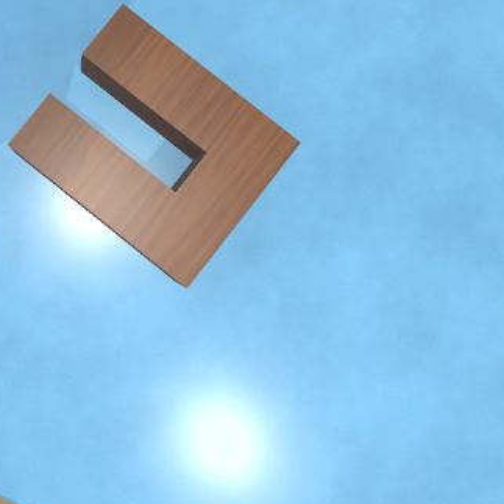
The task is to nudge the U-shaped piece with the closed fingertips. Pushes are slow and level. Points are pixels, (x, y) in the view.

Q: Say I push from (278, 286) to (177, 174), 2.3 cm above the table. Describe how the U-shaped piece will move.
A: It slides along with almost no turn.
